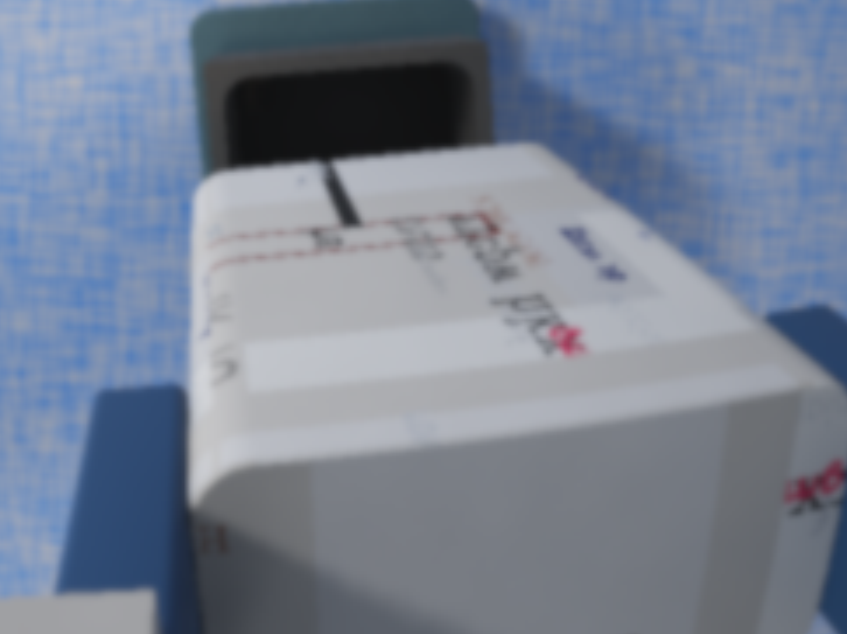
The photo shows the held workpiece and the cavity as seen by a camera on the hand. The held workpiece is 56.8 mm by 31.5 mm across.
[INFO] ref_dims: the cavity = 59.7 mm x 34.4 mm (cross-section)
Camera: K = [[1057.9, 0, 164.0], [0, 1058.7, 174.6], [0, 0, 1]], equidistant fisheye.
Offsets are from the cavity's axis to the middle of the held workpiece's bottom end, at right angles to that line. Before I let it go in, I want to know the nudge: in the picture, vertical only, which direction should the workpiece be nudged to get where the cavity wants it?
Up
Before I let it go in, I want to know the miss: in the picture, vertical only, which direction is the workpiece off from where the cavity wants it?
Down
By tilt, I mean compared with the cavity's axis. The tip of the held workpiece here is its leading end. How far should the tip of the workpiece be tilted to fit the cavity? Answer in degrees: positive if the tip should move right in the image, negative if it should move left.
+5°
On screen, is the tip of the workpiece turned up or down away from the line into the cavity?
up
